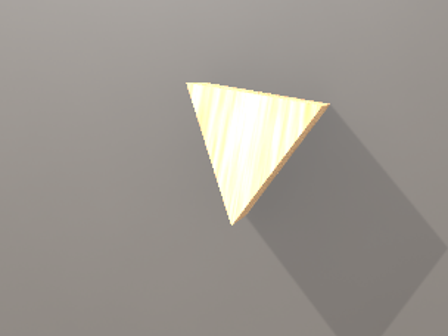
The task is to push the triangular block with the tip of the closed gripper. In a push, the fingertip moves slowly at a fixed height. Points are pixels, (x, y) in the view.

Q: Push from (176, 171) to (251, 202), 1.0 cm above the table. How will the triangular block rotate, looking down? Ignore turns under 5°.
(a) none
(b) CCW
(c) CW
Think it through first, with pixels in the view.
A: In the view, it goes mostly right.
The center of mass is at (253, 135).
The push's line passes below the center of mass.
Pushing right, below the center of mass, turns it counterclockwise.
Answer: b
